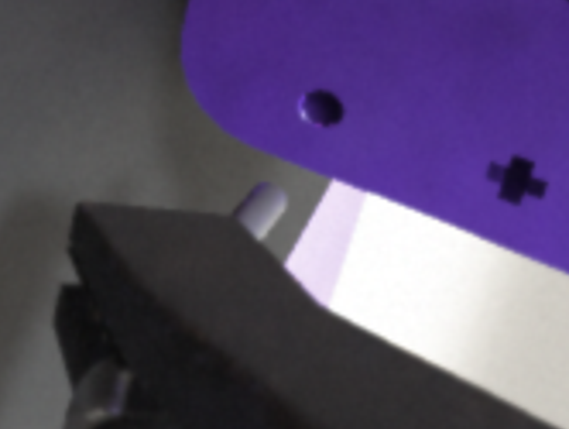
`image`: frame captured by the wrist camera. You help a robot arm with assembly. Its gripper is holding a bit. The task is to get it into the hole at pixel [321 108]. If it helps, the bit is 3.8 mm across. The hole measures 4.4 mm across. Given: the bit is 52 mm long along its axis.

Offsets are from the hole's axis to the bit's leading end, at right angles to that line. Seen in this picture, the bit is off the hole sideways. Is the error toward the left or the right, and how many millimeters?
Toward the left, 2 mm

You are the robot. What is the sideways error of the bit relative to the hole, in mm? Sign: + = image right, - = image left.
-2 mm

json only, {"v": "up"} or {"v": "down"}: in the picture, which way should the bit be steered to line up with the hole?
{"v": "up"}

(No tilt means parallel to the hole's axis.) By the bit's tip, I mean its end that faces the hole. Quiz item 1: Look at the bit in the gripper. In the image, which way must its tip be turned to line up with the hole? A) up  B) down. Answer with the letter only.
A
